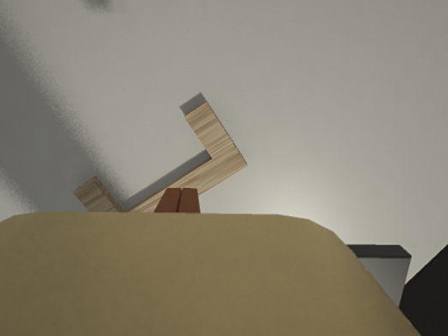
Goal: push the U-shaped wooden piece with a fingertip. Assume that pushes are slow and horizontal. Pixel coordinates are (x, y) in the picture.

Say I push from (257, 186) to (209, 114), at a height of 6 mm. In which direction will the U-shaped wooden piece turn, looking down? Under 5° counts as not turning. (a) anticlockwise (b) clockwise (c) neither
a
